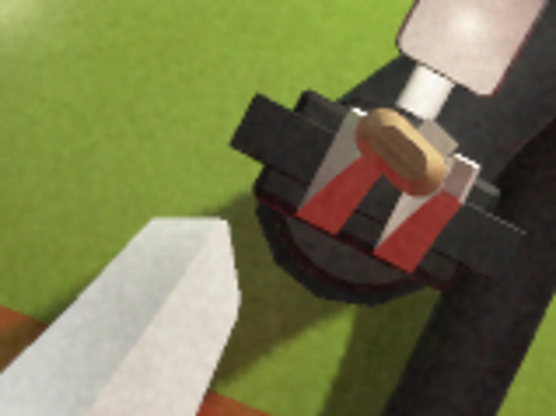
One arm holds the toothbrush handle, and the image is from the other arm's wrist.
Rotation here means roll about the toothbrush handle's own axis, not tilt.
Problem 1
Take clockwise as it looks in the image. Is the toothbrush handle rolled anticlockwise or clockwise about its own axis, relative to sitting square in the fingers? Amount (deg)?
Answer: 15.8° clockwise
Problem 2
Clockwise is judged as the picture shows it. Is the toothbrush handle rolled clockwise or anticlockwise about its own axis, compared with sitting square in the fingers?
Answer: Clockwise
